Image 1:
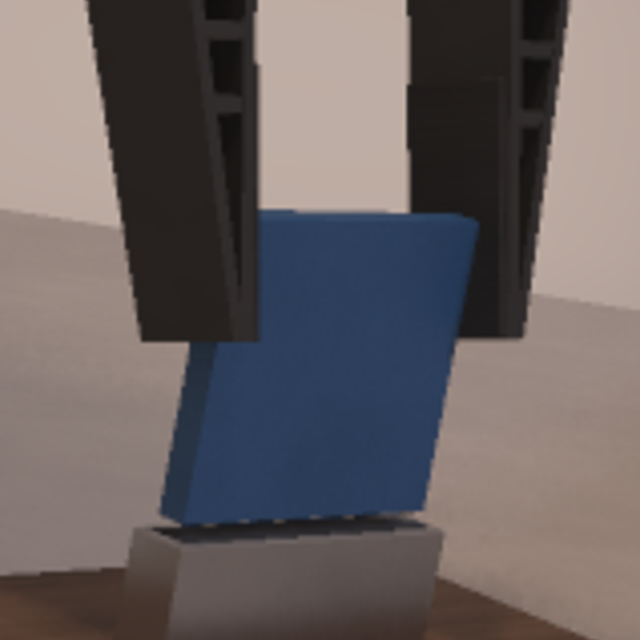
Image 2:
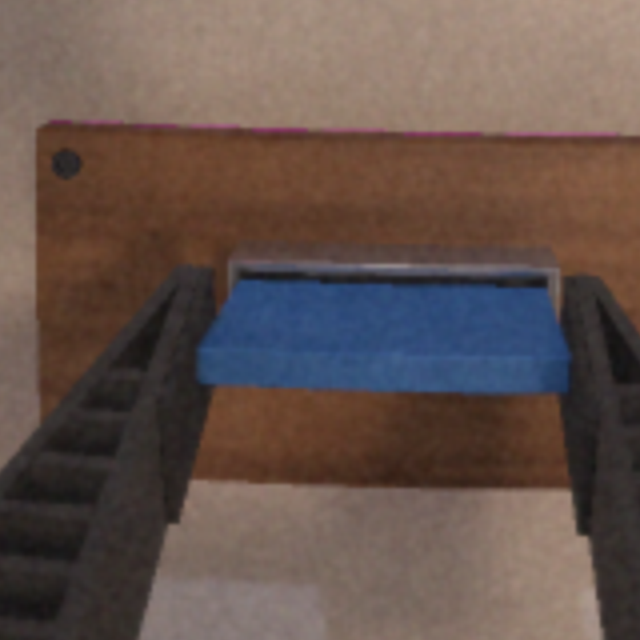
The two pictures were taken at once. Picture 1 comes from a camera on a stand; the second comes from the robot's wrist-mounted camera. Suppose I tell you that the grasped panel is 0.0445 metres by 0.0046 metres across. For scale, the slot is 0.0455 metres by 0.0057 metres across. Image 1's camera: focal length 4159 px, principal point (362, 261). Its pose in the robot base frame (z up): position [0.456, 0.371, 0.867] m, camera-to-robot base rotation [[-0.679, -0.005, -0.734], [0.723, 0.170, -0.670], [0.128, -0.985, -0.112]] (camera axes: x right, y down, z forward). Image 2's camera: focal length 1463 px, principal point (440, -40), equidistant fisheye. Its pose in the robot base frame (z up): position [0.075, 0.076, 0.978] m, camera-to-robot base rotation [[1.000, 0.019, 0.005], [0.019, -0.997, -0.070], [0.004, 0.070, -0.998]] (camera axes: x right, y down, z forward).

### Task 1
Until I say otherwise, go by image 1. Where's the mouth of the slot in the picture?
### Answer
(294, 528)
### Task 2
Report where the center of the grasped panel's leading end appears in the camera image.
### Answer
(294, 513)
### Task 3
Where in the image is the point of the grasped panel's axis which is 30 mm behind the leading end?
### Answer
(337, 287)
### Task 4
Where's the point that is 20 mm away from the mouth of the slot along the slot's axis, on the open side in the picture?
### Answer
(322, 377)
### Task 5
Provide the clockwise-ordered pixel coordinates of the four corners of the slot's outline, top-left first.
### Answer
(152, 529), (397, 514), (428, 527), (182, 542)
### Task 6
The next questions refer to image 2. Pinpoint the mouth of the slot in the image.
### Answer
(392, 294)
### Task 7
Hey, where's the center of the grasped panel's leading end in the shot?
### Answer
(392, 300)
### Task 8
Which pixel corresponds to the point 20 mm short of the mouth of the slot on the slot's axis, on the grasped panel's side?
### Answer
(388, 327)
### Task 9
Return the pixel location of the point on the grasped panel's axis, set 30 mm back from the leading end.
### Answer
(385, 353)
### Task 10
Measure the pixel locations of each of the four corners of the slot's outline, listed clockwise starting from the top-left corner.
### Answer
(237, 271), (548, 278), (547, 315), (237, 308)
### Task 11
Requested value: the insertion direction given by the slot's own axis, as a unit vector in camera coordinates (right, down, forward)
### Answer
[-0.01, 0.01, 1.00]
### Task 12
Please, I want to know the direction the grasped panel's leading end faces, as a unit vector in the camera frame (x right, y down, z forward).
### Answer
[0.00, 0.01, 1.00]
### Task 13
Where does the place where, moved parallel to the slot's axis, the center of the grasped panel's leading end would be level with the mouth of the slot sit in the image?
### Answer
(392, 297)
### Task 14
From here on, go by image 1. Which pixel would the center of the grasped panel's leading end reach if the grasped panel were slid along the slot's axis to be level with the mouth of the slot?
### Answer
(292, 527)
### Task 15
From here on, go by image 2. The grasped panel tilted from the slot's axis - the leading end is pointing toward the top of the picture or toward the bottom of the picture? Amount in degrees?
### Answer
0 degrees
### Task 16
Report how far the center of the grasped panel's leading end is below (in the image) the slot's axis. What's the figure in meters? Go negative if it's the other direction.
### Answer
0.000
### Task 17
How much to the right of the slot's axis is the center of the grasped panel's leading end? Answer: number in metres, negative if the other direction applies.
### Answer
0.000
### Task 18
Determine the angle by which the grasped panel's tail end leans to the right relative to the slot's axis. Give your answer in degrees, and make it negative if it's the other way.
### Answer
0
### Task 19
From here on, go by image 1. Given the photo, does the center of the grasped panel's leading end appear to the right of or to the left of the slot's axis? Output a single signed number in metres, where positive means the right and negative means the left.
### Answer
0.000
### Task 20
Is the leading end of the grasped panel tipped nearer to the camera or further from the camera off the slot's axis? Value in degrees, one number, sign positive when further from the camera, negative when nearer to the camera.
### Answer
0
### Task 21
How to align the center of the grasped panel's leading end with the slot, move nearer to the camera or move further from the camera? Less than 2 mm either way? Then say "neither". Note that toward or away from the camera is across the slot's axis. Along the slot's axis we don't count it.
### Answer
neither
